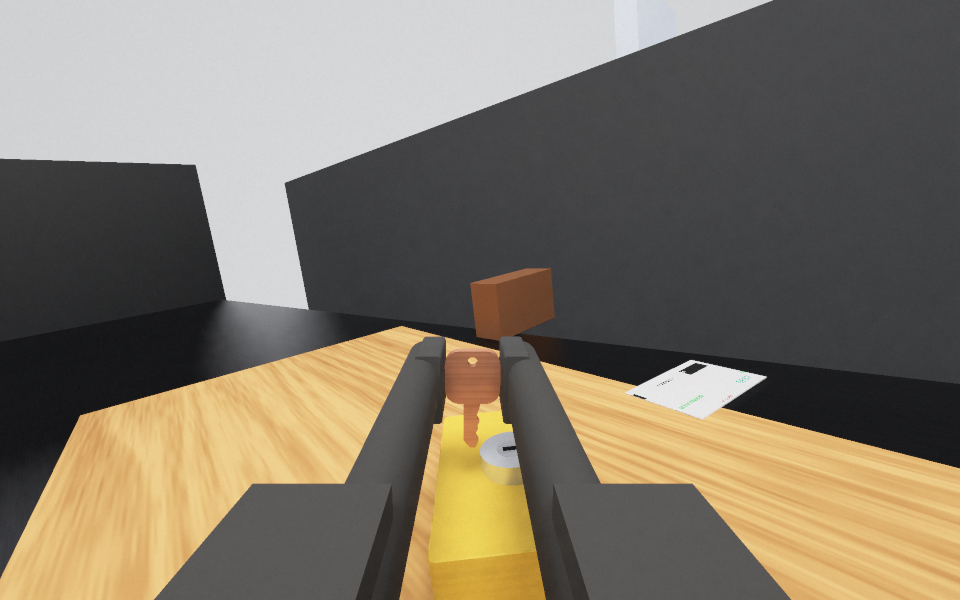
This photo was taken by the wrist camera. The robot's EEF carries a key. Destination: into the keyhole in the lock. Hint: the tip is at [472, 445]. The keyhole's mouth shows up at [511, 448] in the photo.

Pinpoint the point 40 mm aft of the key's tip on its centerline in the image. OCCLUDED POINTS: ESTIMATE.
[472, 352]
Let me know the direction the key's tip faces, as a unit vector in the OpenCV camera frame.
[0.00, 0.98, 0.17]
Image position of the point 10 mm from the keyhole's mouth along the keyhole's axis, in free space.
[509, 427]
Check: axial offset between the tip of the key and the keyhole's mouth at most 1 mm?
No
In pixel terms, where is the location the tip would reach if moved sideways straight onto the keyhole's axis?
[509, 429]
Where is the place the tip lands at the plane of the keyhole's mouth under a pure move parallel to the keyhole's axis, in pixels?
[475, 465]
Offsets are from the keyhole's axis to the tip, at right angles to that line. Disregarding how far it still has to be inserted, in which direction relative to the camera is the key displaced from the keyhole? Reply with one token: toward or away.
toward
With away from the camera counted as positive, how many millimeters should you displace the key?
9.7 mm
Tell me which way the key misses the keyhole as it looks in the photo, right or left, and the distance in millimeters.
Left, 16.4 millimeters
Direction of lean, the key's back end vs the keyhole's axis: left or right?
Right
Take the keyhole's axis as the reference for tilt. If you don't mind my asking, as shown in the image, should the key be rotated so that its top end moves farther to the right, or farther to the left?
Its top end should move 7° farther to the left.
